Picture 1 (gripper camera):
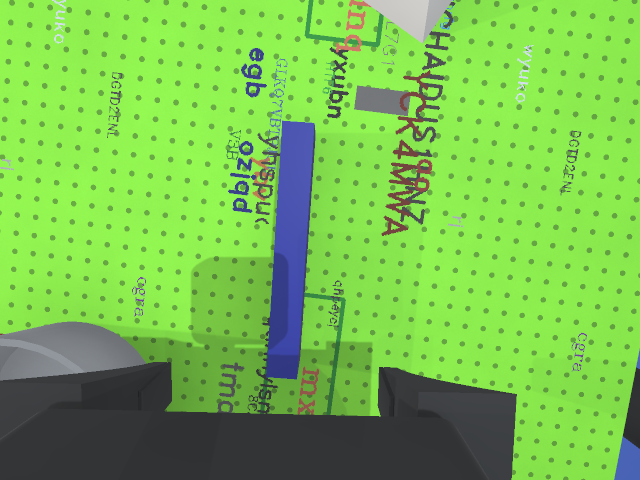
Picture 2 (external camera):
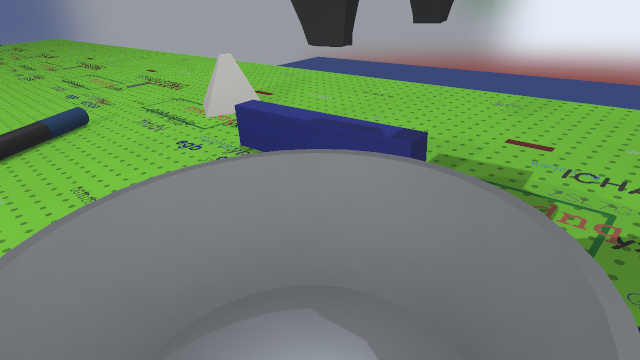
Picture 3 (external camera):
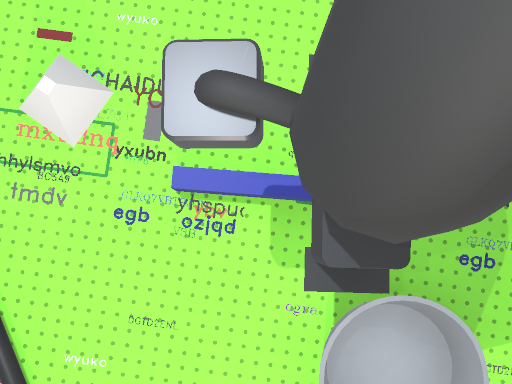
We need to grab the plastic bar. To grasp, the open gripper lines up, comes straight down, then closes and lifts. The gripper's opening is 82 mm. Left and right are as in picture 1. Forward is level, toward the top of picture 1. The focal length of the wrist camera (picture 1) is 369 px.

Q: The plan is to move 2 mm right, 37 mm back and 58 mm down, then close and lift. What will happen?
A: The fingers miss it, and close on air.

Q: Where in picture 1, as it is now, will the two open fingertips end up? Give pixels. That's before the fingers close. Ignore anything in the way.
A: (219, 398) and (365, 401)

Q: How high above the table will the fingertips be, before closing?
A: 17 mm
